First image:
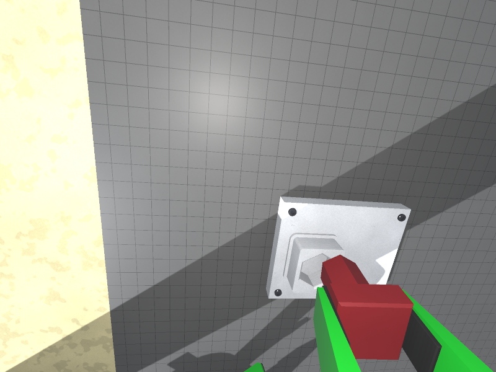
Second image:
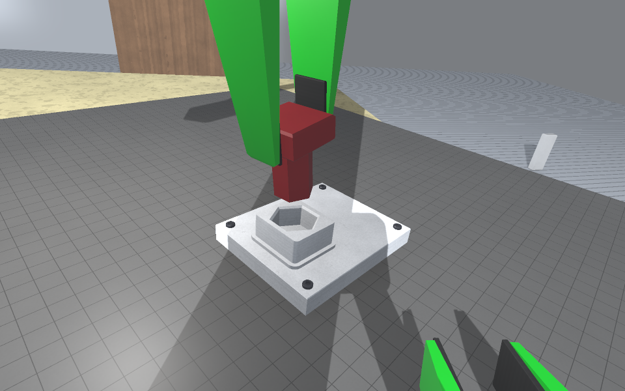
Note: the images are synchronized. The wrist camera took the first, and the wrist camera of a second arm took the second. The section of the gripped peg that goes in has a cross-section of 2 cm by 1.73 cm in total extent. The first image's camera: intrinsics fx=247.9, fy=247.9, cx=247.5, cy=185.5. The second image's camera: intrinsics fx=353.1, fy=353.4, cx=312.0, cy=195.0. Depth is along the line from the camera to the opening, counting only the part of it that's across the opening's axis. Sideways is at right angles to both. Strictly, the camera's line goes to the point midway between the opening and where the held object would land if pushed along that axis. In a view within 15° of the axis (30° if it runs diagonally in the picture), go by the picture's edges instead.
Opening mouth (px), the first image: x=318, y=271
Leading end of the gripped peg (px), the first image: x=337, y=270
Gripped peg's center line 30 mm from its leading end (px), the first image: x=361, y=315
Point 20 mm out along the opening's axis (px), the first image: x=333, y=297
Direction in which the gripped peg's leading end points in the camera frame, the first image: [0.02, -0.31, 0.95]
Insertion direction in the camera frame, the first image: [-0.12, -0.32, 0.94]
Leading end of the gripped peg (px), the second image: x=293, y=190
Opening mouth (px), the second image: x=295, y=217
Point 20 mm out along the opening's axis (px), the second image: x=298, y=180
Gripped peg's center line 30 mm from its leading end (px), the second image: x=291, y=135
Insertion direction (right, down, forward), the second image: [-0.09, 0.87, 0.49]
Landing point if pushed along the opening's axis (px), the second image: x=292, y=206
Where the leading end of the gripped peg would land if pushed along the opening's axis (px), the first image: x=330, y=260
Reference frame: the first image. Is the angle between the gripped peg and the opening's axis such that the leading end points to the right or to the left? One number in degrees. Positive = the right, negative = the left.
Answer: 6
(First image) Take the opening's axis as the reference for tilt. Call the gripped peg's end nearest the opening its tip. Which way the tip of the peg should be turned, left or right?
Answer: It should be turned to the left.
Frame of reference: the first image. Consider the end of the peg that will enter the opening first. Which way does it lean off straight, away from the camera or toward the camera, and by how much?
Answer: Away from the camera, 5°
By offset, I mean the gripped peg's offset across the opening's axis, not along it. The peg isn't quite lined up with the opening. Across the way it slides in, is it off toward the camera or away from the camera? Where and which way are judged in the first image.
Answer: toward
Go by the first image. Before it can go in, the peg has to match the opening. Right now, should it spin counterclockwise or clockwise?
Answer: clockwise
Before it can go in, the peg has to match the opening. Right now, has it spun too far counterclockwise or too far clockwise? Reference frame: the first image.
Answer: counterclockwise
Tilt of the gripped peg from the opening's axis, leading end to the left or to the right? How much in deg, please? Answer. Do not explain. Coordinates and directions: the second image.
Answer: Right, 5°
